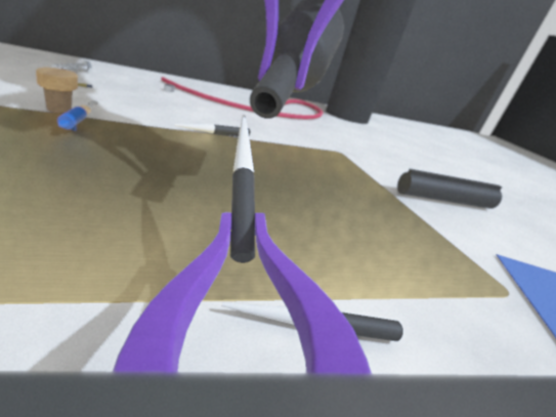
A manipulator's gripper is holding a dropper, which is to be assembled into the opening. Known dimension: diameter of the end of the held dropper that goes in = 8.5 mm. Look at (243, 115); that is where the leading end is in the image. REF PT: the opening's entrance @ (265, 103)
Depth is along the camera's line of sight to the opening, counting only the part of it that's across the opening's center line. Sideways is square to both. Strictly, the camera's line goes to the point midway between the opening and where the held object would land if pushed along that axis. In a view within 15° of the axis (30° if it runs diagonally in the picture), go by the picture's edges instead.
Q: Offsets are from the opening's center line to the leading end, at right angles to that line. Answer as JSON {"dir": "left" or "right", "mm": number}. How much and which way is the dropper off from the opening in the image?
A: {"dir": "left", "mm": 4.9}
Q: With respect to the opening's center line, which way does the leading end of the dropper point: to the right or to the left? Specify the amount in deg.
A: Left, 21°
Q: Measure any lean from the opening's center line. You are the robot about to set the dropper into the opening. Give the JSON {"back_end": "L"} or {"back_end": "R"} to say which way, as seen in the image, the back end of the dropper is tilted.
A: {"back_end": "R"}
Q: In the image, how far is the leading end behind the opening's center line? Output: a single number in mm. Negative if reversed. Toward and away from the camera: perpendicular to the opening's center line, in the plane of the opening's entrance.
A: 11.4
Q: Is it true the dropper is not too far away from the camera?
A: No
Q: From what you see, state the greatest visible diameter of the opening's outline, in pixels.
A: 24 px
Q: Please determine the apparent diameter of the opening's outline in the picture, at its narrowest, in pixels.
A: 21 px
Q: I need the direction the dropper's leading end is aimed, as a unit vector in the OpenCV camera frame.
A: [0.01, -0.81, 0.58]
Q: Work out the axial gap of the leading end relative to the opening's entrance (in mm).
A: 1.6 mm
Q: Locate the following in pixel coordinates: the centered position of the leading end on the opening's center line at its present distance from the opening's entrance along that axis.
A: (264, 105)
